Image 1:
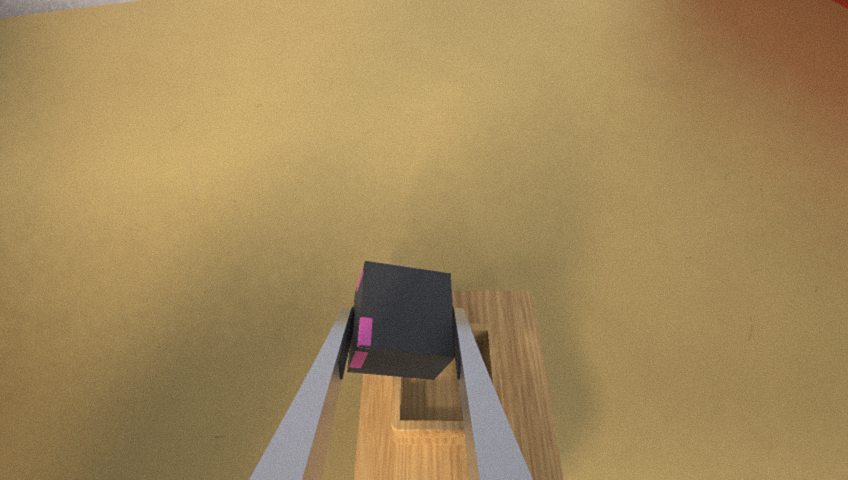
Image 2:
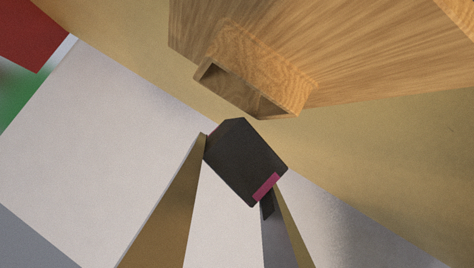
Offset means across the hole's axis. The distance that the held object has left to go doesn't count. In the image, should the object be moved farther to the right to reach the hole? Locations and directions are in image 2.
No
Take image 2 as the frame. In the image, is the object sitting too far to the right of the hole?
Yes
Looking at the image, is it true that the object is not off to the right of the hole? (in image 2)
No
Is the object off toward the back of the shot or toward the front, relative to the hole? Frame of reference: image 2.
Toward the back
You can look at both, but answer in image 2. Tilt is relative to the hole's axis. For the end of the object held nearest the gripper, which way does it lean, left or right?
left
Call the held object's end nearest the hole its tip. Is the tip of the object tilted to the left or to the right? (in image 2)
The tip is tilted to the right.
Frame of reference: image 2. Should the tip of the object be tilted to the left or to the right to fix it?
The tip should be tilted to the left.
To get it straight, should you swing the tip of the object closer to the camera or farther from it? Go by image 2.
closer
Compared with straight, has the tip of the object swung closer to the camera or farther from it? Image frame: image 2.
farther
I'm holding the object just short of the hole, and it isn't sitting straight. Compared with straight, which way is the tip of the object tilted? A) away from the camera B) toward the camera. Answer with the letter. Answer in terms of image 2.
A
